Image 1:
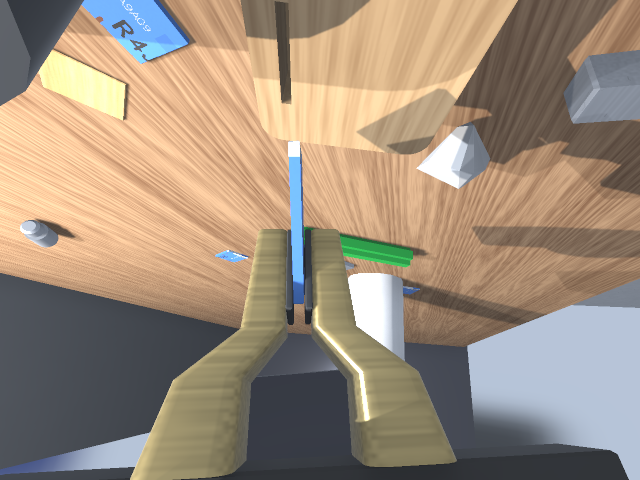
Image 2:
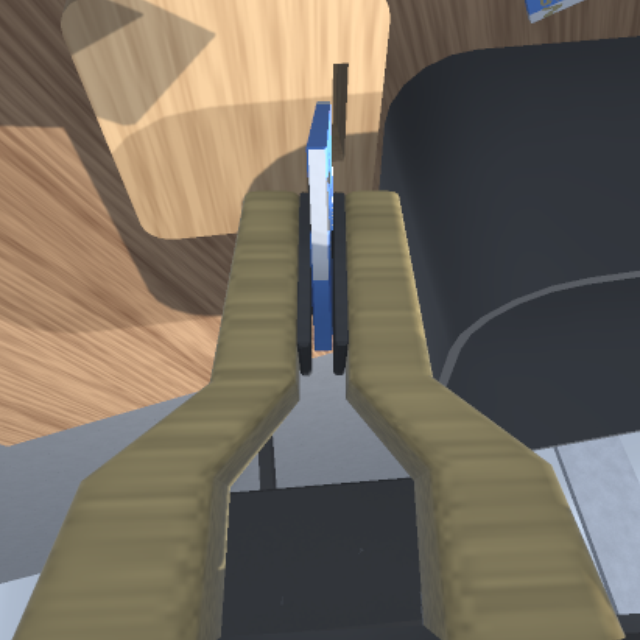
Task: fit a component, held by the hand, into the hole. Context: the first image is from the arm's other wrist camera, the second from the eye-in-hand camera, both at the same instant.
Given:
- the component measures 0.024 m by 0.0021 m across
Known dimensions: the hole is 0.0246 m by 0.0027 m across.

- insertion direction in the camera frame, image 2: [-0.17, -0.77, 0.61]
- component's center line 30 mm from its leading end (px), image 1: (300, 277)
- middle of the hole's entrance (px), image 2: (339, 116)
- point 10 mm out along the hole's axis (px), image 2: (347, 153)
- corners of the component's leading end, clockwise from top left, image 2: (316, 101), (330, 101), (334, 244), (321, 245)
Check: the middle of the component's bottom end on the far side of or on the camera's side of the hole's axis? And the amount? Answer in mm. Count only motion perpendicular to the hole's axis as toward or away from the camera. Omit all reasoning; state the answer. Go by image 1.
far side, 4.5 mm
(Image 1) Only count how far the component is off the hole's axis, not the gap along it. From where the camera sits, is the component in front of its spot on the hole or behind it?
behind
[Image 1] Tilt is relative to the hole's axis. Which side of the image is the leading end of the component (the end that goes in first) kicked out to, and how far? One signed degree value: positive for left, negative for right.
13°
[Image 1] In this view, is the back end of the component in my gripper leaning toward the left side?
No
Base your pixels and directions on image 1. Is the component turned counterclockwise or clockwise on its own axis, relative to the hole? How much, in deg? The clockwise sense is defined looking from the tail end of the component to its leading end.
0 degrees
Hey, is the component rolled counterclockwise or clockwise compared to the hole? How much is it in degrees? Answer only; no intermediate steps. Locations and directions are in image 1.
0 degrees
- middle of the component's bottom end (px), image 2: (325, 176)
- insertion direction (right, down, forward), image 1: [0.10, -0.92, 0.37]
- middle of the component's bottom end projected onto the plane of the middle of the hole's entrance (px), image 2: (311, 96)
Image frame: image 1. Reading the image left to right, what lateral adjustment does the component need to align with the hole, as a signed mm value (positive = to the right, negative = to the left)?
-6.1 mm
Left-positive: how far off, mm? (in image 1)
-6.1 mm
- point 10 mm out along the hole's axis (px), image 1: (277, 93)
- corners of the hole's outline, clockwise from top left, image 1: (274, 1), (288, 2), (291, 104), (281, 103)
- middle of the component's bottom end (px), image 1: (296, 148)
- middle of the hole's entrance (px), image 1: (284, 61)
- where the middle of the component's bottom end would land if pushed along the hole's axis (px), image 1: (306, 84)
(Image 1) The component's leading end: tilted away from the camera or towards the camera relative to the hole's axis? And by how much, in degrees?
towards, 31 degrees
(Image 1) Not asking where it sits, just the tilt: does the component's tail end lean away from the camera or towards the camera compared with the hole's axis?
away
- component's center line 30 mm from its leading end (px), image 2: (320, 249)
